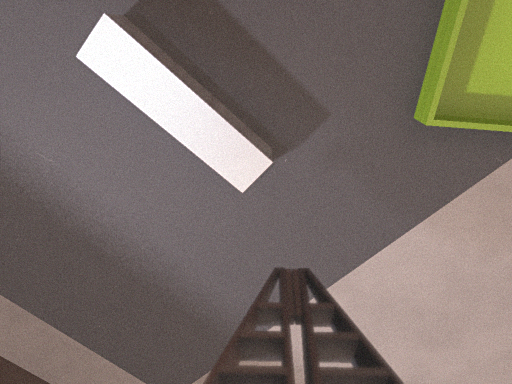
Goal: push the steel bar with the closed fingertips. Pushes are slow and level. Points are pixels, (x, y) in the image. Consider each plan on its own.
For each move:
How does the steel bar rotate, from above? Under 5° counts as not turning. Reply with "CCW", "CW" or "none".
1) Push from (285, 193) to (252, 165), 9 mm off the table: none
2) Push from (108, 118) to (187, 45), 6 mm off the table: CW
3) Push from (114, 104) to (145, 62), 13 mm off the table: CW
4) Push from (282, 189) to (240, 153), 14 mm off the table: none
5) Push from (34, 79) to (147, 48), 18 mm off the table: CW
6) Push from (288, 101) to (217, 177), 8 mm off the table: CW
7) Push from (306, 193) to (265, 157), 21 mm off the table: none
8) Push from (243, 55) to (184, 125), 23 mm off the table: CW
